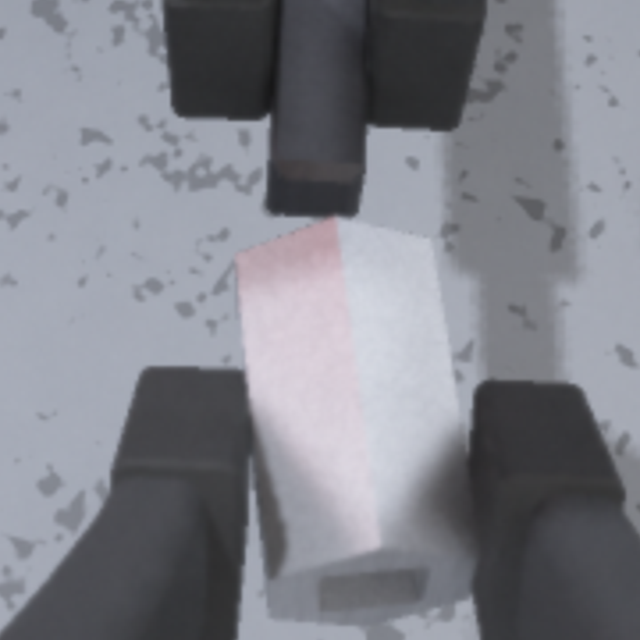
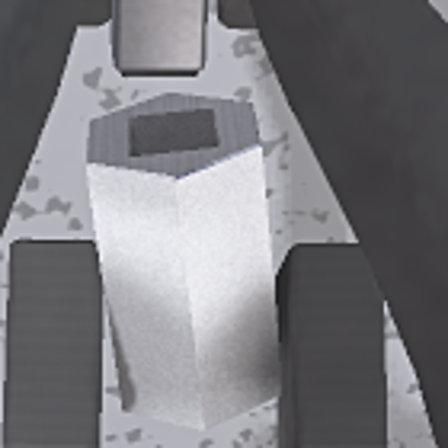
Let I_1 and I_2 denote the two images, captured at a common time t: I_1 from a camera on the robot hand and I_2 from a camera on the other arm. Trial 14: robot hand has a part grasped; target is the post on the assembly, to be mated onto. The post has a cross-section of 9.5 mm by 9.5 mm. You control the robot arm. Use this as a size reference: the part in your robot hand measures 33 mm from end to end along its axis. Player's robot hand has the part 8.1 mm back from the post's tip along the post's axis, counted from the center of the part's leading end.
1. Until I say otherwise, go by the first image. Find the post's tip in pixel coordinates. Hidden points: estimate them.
(314, 199)

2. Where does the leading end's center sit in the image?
(331, 272)

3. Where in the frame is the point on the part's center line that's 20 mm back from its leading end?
(355, 460)

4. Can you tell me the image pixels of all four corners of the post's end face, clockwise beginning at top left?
(276, 174), (357, 180), (350, 223), (272, 218)

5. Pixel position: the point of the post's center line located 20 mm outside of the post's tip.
(307, 378)

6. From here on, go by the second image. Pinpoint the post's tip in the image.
(156, 63)

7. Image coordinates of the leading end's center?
(171, 131)

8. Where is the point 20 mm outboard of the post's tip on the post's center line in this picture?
(151, 228)

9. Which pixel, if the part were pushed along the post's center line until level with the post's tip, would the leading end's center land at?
(174, 62)

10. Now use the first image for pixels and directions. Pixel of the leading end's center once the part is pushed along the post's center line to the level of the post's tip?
(333, 202)

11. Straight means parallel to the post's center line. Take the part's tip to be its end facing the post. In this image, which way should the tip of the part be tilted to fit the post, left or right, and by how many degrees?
Right, 8 degrees

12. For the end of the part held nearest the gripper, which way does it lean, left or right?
right

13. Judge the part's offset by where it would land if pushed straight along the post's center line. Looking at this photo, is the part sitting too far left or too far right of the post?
It's sitting too far right.

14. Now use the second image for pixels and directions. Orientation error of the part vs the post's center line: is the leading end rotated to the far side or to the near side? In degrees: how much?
1 degree to the near side

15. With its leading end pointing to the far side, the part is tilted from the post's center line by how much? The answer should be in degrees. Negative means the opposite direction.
-1
